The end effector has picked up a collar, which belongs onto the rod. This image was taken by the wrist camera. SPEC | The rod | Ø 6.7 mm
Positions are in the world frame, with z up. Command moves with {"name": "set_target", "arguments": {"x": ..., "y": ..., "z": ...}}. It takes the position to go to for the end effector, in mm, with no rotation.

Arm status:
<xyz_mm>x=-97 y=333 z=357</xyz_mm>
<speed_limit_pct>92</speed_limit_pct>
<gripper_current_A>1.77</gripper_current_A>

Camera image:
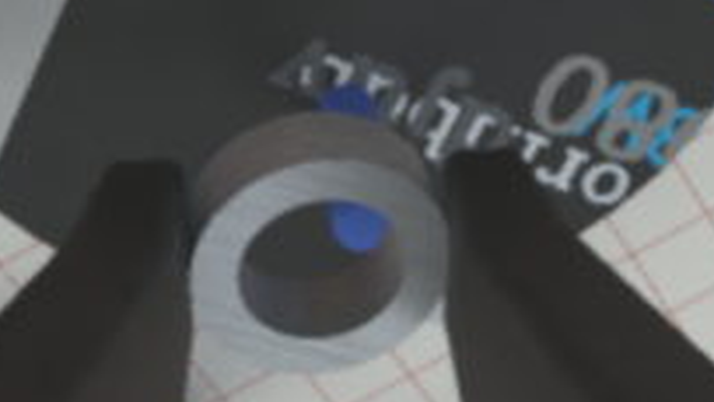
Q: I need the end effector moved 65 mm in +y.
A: {"name": "set_target", "arguments": {"x": -97, "y": 398, "z": 357}}
